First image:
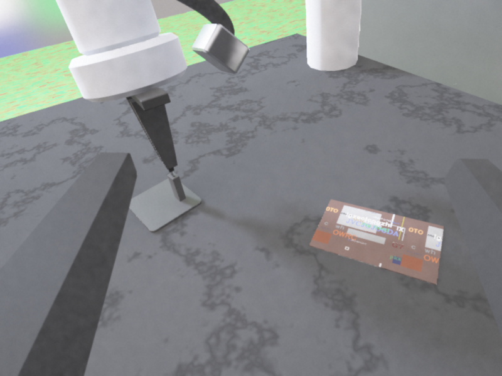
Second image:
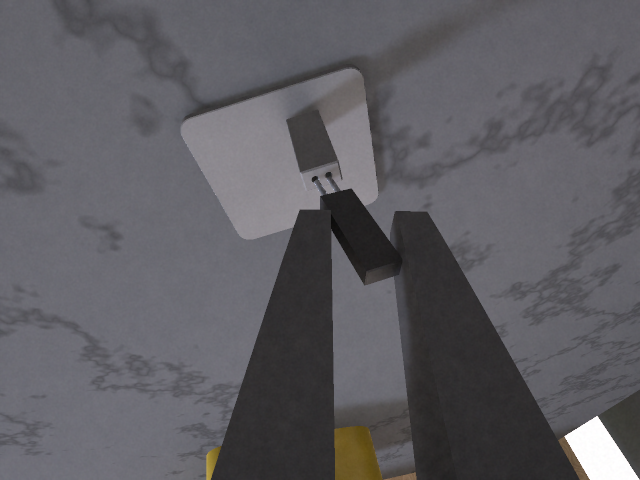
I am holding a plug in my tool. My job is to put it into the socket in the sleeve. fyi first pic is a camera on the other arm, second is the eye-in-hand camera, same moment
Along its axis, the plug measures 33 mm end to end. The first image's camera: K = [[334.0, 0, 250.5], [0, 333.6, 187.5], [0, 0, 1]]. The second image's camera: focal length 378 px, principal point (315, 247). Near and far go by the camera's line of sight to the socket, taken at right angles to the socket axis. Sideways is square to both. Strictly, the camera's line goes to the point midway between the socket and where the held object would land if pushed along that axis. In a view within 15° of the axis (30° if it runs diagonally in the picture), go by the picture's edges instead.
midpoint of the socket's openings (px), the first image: (172, 175)
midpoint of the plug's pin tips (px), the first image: (172, 175)
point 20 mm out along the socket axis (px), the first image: (166, 156)
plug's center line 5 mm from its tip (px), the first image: (171, 171)
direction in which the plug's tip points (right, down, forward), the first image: [0.02, 0.66, 0.75]
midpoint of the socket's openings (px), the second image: (322, 177)
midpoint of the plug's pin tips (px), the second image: (323, 180)
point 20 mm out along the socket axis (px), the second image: (340, 232)
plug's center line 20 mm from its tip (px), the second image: (357, 232)
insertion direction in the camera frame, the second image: [-0.19, -0.73, 0.66]
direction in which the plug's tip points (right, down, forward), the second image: [-0.36, -0.68, 0.64]
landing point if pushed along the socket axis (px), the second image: (322, 178)
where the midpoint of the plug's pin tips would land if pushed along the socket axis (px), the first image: (172, 175)
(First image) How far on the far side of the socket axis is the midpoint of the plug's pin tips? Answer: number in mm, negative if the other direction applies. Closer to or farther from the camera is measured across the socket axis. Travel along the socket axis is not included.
0
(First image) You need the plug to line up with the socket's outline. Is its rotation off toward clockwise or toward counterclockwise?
It's off toward clockwise.
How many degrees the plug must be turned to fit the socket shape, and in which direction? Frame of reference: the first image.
13° counterclockwise
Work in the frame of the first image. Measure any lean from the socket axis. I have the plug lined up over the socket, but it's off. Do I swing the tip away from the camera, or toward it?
Toward the camera.
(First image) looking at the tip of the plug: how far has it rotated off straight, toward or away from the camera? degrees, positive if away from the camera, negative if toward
+10°
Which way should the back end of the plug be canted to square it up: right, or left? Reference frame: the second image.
It should be canted left.
